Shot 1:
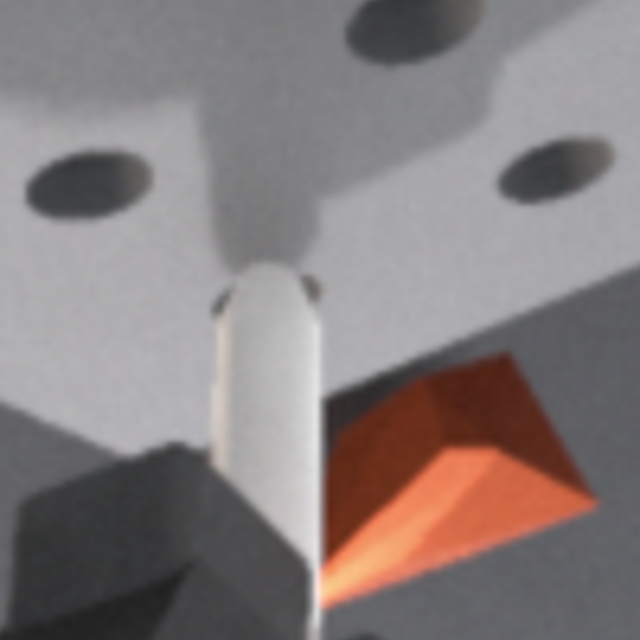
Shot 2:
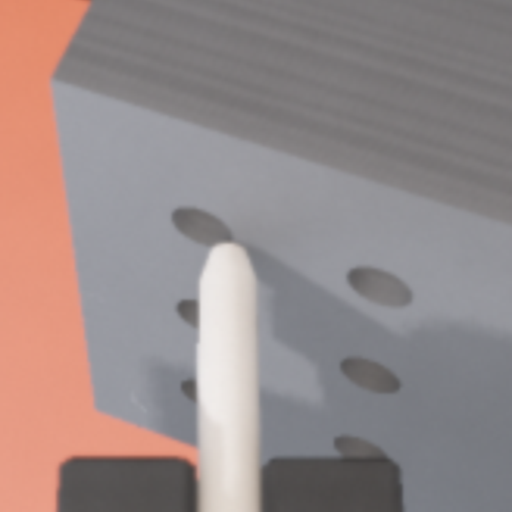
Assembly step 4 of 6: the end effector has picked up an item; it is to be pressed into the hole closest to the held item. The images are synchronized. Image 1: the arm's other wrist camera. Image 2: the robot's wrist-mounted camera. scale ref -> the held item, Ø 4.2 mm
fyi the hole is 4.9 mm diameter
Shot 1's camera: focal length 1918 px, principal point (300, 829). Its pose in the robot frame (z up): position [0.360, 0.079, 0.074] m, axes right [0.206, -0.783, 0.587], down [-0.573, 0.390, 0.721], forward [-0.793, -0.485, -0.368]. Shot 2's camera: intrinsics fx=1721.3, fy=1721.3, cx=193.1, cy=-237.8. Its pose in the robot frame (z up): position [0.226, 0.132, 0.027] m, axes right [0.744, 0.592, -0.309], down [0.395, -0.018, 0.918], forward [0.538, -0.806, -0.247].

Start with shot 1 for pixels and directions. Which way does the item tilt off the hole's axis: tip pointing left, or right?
right

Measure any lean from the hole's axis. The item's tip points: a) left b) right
b

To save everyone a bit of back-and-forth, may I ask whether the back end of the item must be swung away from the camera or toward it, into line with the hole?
Away

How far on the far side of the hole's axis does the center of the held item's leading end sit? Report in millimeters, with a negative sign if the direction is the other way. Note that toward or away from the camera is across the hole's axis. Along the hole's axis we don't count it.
-3

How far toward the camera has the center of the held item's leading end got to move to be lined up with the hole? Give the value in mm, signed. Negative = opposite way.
-3

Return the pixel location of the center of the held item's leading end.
(269, 285)

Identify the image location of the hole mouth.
(267, 301)

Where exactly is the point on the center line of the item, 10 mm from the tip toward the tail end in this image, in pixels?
(265, 478)

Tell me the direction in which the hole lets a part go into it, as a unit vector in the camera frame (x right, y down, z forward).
[-0.20, -0.96, 0.18]

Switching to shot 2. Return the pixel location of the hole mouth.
(201, 227)

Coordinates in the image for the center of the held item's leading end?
(228, 253)

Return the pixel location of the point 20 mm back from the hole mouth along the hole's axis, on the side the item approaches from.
(91, 484)

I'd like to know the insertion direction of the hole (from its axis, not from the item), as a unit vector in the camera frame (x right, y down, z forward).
[0.36, -0.66, 0.66]

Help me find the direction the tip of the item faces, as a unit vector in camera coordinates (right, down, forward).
[0.01, -0.67, 0.74]

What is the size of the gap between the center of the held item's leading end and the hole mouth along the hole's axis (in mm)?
1

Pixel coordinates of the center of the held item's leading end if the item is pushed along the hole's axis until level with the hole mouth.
(231, 246)

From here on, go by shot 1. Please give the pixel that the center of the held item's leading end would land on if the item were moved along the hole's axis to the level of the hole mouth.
(266, 272)

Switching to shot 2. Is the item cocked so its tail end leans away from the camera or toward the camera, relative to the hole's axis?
toward

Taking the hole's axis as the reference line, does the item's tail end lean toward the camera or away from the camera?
toward
